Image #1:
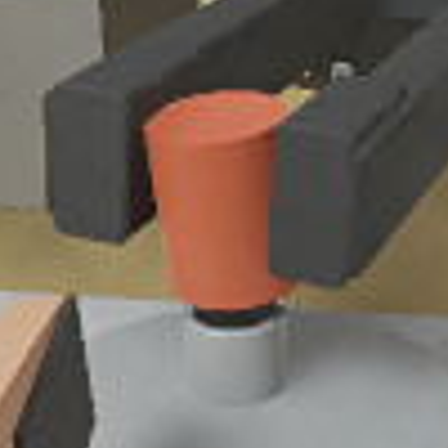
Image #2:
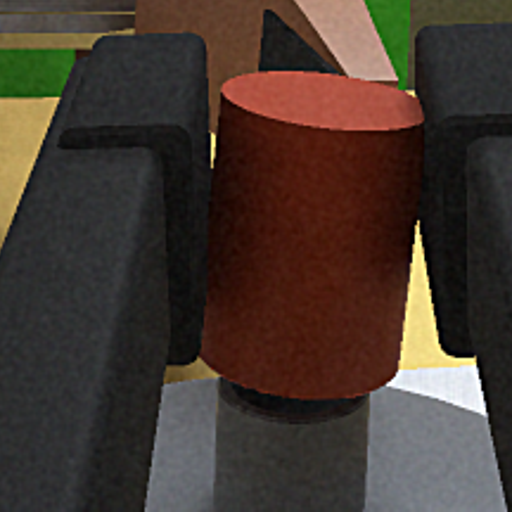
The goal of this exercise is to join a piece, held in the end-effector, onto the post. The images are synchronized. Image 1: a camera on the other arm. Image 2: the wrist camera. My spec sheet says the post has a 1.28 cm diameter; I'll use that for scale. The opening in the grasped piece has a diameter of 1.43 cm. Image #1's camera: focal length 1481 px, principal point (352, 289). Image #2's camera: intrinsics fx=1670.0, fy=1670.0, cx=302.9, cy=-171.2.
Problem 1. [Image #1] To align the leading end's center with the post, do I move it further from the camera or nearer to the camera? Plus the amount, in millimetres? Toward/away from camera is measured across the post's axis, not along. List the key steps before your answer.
Image #1: leading end at (238, 279), post at (234, 309)
Image #2: leading end at (296, 354), post at (293, 382)
Let g be the gap along the axis, d the offset away from image #1's camera, and s the offset to the right in image #1
s ≈ 0.6 mm
In image #1 it looks 3.8 mm out along the axis: 0.89 g + 0.45 d = 3.8
In image #2 it looks 2.2 mm out along the axis: 0.89 g - 0.42 d - 0.18 s = 2.2
Solving: g = 3.4 mm, d = 1.7 mm
So: nearer, 1.7 mm

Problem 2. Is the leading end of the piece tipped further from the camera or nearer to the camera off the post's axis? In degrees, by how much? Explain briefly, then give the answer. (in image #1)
If it were straight, the piece would be seen about 64° from end-on
It's seen about 63° from end-on
Its rear end leans 64 - 63 = 1° nearer to the camera, so its leading end points further from the camera
So: further, 1 degree

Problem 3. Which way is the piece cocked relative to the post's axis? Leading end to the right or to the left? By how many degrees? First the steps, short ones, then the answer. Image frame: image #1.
Leading end at (238, 279)
20 mm back along its center line: (217, 128)
If it were straight, that would be at (232, 126)
The difference has a component of 15.3 px to the left
At about 8.53 px/mm, that's 15.3 / 8.53 = 1.8 mm
Its rear end leans asin(1.8 / 20) = 5° that way, so its leading end points to the right
So: right, 5 degrees

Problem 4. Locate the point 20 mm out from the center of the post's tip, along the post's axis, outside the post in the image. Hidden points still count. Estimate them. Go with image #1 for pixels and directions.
(228, 158)

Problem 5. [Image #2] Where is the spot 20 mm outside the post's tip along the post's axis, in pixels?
(302, 151)

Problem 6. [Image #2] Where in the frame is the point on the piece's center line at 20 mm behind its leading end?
(323, 116)

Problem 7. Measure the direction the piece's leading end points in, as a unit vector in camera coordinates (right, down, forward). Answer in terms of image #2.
[-0.11, 0.99, 0.10]

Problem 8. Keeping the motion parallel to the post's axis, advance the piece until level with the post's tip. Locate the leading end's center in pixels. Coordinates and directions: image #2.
(295, 393)

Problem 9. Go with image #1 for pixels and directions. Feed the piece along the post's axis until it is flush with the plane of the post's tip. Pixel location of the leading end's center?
(239, 303)
